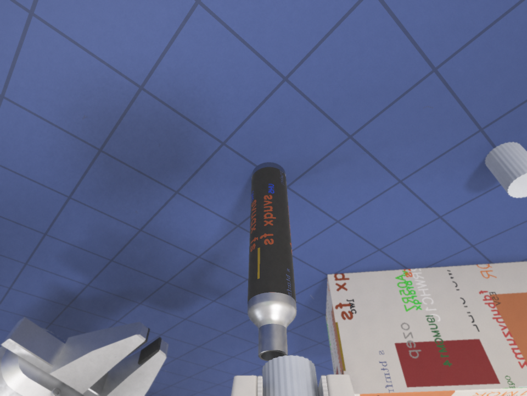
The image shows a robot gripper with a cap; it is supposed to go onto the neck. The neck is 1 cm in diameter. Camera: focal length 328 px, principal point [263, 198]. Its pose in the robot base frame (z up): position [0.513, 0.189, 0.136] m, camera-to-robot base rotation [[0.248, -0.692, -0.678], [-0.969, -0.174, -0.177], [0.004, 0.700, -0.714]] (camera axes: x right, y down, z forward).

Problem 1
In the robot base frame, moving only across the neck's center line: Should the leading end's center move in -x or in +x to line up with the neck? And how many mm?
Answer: -x, 3 mm
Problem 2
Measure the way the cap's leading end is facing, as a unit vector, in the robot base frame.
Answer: [-0.16, -0.03, -0.99]
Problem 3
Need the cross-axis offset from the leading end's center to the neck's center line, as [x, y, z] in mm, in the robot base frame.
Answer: [-2.6, 4.4, 0.0]
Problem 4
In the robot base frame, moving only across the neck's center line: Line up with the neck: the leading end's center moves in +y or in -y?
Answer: +y
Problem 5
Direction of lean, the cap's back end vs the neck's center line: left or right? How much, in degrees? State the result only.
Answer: right, 1 deg
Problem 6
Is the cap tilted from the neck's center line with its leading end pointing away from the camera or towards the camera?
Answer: away
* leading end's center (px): [288, 369]
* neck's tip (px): [273, 356]
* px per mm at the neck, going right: 2.9
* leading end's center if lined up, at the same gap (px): [273, 371]
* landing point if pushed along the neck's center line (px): [287, 354]
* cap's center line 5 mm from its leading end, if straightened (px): [289, 386]
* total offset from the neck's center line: 5 mm
